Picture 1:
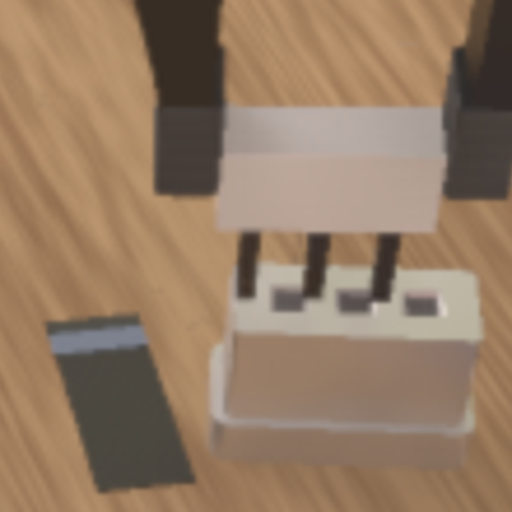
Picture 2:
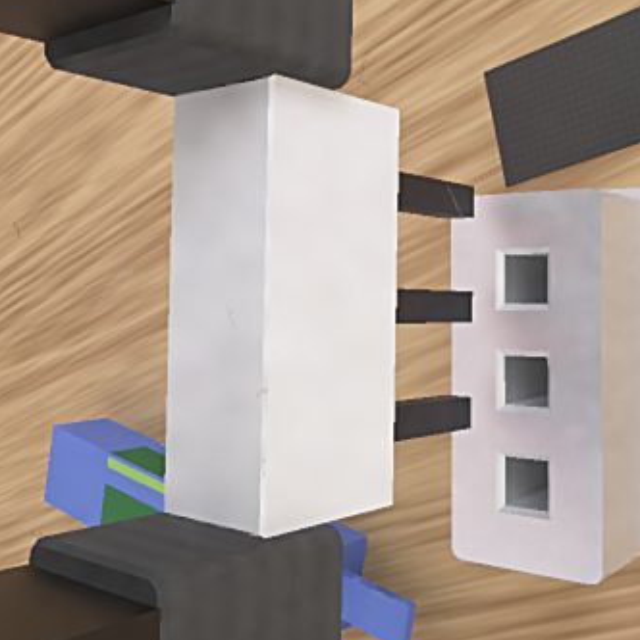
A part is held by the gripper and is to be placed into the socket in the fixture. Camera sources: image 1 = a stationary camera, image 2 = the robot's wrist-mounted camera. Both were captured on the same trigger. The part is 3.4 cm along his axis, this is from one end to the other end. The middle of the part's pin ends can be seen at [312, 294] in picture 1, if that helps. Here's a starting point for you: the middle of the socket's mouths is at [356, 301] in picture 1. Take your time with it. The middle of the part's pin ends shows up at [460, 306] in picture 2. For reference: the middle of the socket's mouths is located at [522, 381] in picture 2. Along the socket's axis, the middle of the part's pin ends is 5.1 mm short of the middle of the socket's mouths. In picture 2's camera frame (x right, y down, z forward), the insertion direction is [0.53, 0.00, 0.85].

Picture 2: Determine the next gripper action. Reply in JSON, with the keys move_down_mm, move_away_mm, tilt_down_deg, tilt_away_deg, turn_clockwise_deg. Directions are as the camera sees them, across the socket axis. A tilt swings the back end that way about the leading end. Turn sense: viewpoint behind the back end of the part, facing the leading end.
{"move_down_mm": 9.4, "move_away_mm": -4.3, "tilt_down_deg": 2, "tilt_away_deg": -3, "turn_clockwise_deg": 0}
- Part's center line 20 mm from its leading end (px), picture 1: [324, 200]
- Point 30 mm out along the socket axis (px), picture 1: [381, 154]
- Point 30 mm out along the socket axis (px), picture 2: [351, 413]
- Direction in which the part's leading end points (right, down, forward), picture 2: [0.57, 0.03, 0.82]
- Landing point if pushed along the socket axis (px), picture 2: [484, 306]
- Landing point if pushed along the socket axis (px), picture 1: [308, 318]
